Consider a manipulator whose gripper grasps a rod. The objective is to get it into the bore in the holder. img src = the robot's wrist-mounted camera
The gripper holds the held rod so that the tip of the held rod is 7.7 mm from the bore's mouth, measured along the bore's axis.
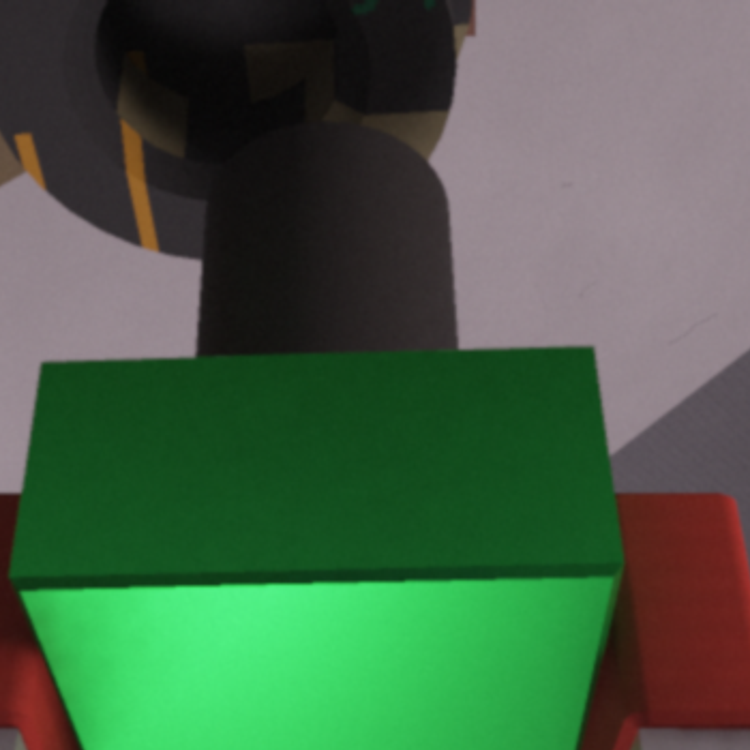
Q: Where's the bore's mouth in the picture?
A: x=218, y=79
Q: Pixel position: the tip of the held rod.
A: x=327, y=221
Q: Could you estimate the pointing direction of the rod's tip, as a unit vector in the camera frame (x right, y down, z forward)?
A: [0.00, -0.83, 0.55]
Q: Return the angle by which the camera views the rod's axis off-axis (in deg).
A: 42
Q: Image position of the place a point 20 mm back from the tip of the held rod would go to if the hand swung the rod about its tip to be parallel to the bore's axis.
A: x=330, y=429
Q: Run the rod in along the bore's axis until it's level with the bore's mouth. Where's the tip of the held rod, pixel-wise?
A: x=326, y=153
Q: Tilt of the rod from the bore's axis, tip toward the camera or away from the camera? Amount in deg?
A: 2 degrees toward
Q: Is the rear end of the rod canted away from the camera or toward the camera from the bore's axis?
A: Away
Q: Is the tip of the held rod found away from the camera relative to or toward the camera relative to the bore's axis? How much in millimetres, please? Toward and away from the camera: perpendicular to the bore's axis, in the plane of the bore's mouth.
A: 6 mm away
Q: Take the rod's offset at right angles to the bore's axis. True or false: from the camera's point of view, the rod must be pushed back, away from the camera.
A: False
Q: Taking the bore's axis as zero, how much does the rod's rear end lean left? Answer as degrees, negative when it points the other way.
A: 0
